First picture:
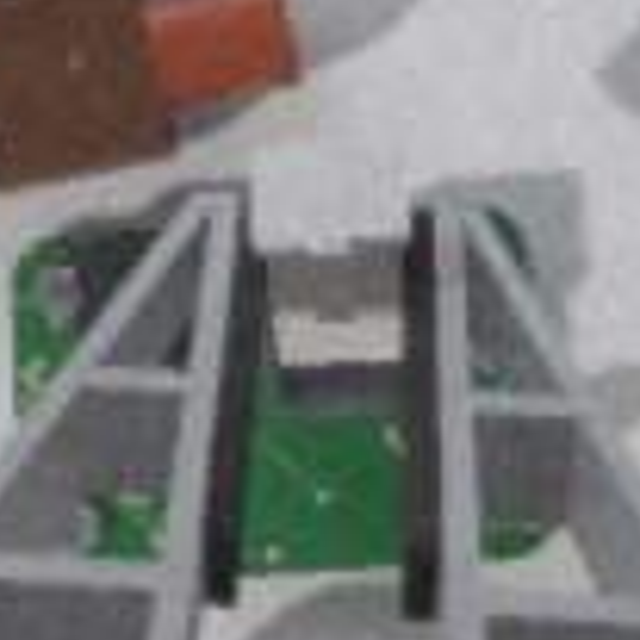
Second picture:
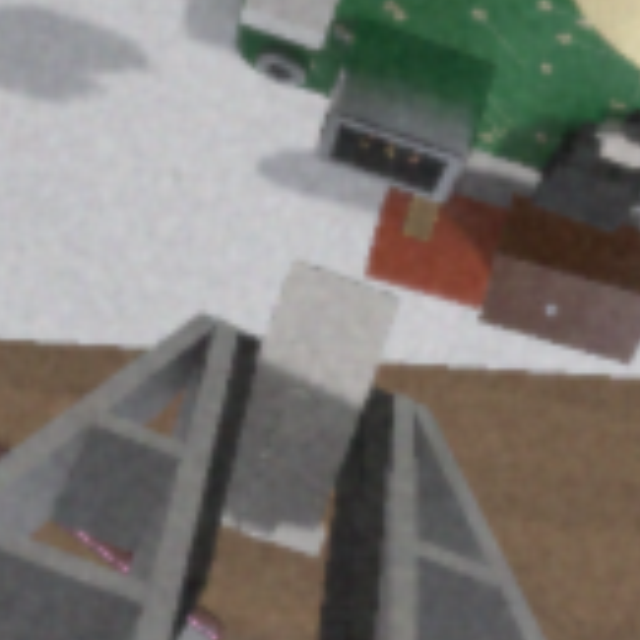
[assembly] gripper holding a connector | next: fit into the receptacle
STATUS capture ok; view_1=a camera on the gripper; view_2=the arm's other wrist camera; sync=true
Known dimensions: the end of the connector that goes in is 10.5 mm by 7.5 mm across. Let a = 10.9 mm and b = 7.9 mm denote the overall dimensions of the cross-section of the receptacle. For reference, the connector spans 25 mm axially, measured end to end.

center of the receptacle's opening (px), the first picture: (342, 348)
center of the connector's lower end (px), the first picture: (339, 321)
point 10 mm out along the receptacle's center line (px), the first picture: (340, 344)
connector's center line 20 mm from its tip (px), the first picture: (331, 216)
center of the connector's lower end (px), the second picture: (346, 277)
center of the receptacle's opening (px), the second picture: (387, 159)
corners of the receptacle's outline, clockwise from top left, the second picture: (340, 123), (449, 161), (433, 194), (328, 158)
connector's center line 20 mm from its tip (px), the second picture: (271, 480)
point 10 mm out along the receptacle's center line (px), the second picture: (357, 250)
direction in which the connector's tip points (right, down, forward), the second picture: [0.34, -0.94, 0.09]
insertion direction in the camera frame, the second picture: [0.27, -0.86, 0.44]
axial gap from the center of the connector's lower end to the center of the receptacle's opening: 12.2 mm
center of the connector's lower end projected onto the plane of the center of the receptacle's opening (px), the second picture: (383, 167)
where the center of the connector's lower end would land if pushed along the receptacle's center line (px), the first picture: (342, 327)
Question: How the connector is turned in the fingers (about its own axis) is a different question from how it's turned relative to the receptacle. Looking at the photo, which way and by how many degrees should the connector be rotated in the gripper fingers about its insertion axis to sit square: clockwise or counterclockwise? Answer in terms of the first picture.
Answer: clockwise, 5°
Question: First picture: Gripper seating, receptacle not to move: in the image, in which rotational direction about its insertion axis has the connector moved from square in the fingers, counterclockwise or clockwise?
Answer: Counterclockwise
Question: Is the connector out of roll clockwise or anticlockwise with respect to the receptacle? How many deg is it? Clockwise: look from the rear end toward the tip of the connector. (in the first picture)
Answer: clockwise, 2°
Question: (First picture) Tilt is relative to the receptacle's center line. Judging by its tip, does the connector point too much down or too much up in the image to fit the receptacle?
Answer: down
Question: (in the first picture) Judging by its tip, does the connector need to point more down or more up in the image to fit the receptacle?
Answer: up
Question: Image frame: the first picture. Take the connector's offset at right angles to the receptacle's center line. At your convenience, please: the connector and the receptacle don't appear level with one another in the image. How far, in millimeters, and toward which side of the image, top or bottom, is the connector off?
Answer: Toward the top, 1.9 mm
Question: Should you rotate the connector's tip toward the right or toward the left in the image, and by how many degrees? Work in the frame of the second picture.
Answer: Toward the left, 2°
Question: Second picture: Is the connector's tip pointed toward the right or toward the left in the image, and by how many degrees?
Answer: Toward the right, 2°
